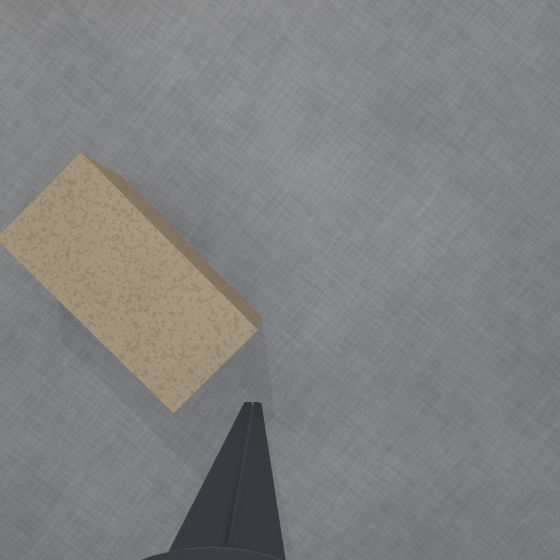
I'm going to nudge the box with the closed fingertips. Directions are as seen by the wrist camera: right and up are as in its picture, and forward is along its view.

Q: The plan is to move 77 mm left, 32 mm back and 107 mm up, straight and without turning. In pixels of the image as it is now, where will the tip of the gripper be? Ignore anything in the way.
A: [25, 142]

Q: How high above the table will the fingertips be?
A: 44 mm

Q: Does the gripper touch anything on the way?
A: Yes

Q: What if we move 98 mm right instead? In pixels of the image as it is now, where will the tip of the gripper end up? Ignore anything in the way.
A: [471, 411]
